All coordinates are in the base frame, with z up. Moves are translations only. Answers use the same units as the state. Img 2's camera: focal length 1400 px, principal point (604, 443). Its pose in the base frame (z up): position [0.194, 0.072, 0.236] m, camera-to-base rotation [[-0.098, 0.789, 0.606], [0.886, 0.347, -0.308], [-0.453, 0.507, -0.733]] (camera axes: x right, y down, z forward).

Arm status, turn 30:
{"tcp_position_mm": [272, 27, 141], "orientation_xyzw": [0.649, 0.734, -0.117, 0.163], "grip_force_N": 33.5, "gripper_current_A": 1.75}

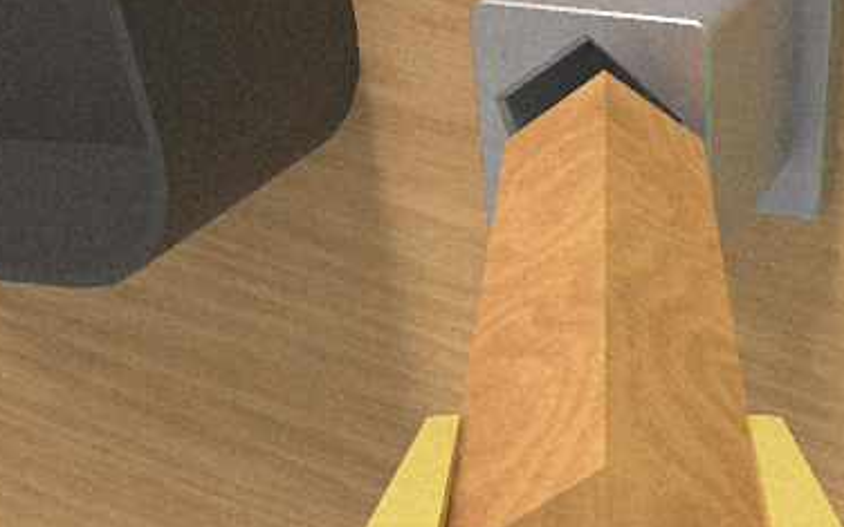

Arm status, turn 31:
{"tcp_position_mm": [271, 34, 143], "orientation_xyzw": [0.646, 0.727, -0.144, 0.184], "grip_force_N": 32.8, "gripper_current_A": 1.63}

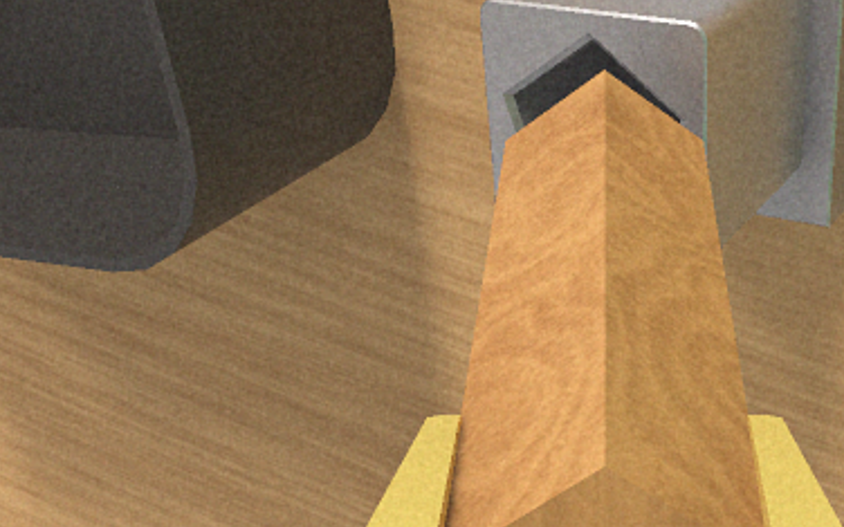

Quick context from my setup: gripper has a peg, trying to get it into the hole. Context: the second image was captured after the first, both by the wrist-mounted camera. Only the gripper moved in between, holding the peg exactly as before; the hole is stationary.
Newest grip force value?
32.8 N
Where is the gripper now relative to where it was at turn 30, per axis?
[-1, 7, 2]
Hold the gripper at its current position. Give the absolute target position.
[271, 34, 143]
